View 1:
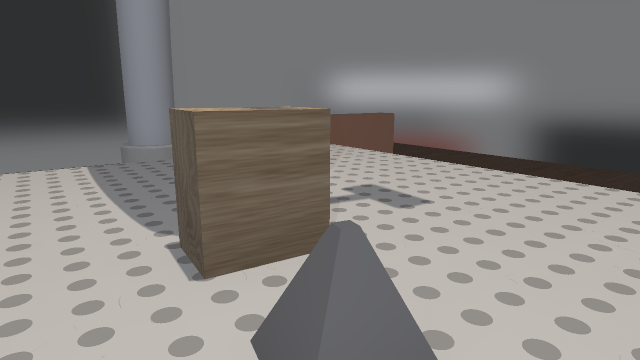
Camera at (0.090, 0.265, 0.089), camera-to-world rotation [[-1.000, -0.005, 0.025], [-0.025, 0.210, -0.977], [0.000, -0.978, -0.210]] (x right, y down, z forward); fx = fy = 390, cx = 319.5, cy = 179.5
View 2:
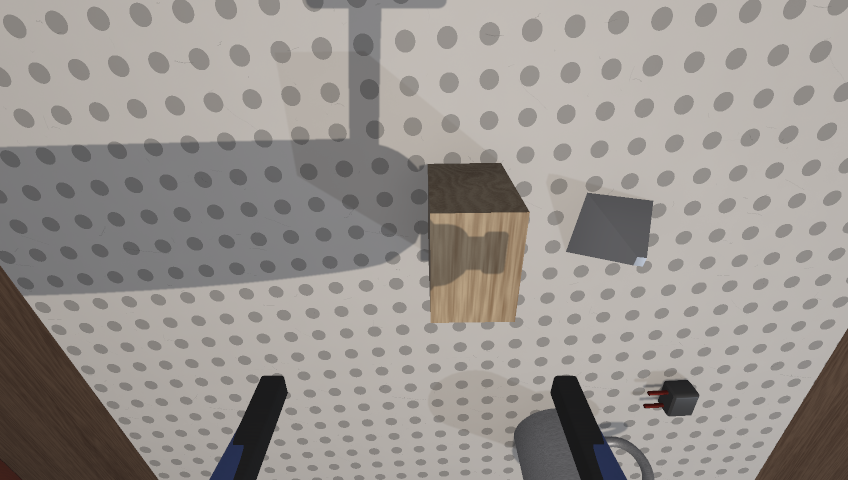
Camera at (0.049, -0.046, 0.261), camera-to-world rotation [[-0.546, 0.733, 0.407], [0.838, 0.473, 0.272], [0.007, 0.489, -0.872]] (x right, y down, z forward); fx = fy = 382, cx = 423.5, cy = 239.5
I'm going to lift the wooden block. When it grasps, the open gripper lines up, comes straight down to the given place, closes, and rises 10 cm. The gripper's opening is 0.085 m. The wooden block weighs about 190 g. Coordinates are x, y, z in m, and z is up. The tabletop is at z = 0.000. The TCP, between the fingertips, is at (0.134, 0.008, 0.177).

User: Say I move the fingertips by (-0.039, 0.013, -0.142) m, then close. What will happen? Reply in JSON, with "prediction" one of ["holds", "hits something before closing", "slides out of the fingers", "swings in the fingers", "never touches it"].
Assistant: {"prediction": "never touches it"}

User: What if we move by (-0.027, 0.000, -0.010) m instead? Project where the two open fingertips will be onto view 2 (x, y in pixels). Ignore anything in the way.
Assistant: (330, 308) and (600, 308)

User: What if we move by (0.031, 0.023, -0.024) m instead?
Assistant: (325, 402) and (525, 402)

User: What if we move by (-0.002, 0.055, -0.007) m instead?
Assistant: (431, 419) and (657, 419)

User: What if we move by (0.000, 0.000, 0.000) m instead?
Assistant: (286, 384) and (551, 384)
